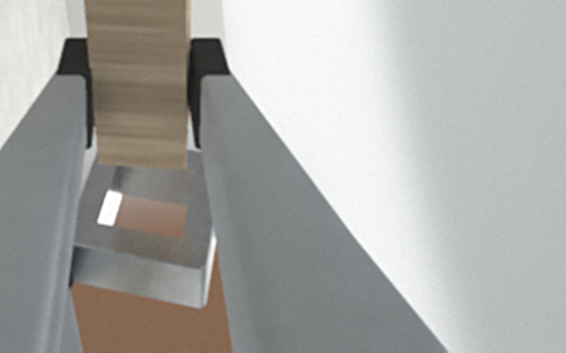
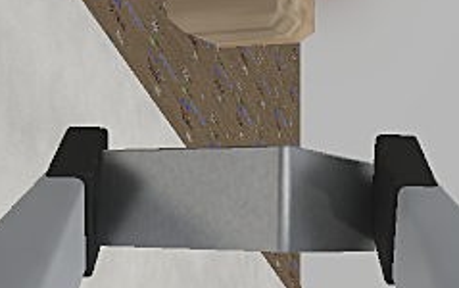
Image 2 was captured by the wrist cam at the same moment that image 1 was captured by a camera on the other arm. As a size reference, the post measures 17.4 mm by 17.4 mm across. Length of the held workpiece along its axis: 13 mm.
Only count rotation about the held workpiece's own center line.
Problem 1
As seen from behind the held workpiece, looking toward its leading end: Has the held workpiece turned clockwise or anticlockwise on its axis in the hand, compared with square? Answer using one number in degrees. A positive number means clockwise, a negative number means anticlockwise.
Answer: -30

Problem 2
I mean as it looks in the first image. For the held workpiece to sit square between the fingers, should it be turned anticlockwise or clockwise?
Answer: Anticlockwise
